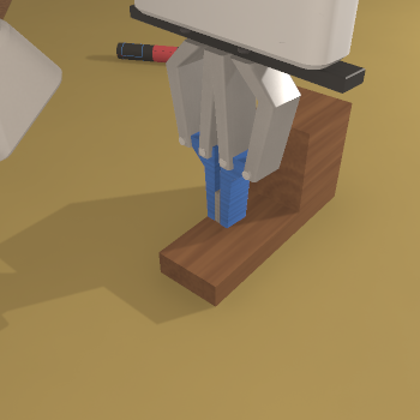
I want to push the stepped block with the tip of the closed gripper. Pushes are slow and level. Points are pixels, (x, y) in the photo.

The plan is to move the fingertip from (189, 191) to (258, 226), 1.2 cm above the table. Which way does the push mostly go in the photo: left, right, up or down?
right

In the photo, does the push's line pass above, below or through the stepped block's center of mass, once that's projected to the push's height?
Below it

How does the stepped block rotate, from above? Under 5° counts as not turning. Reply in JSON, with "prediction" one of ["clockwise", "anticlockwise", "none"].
{"prediction": "anticlockwise"}
